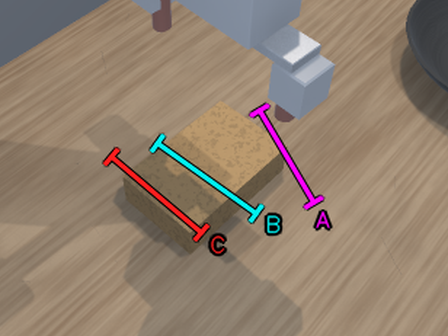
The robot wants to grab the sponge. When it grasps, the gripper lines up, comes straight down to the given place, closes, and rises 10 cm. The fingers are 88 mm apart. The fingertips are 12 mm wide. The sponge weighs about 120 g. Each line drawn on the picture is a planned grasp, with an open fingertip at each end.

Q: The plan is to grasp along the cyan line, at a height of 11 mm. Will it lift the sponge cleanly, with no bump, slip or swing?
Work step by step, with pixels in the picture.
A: Open fingertips: [157, 143] and [256, 213]
Way in: clear.
The fingers overlap it by 15 mm from their tips.
Width at the pads: 60 mm
Once gripped, the pads press on it head-on.
Weight: about 120 g
Center of mass: [206, 172], 2 mm horizontally from the middle of where it's gripped
The pads can hold that.
Answer: Yes.
